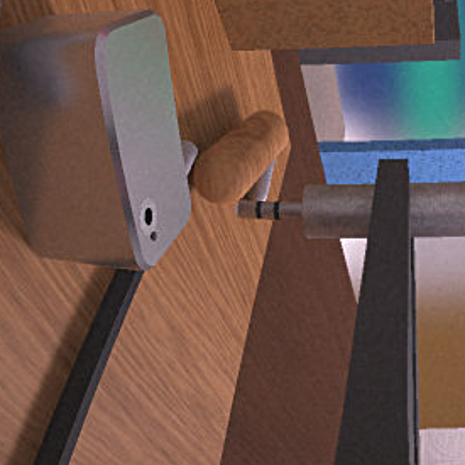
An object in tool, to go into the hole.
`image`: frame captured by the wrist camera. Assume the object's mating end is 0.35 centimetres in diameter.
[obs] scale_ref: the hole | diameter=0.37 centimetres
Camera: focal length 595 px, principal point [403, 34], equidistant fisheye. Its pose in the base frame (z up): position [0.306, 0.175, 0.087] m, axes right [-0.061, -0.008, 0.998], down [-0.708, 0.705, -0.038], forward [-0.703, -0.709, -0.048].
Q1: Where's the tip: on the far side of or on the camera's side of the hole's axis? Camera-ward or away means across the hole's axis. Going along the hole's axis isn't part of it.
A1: Camera's side

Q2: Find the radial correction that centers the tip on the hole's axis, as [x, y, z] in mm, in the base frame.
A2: [-2.5, 1.3, 0.0]

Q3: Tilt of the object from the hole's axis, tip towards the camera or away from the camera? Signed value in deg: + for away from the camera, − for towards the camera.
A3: 0.1

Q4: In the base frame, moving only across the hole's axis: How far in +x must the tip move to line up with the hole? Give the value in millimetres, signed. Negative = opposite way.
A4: -3

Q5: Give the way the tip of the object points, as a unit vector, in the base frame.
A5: [0.00, 0.00, -1.00]
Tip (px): [237, 209]
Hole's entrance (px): [148, 216]
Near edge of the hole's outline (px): [144, 216]
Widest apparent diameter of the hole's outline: 18 px
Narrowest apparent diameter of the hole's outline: 8 px
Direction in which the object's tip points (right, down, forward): [-1.00, 0.04, 0.05]
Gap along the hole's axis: 20 mm
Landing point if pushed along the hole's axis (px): [145, 204]
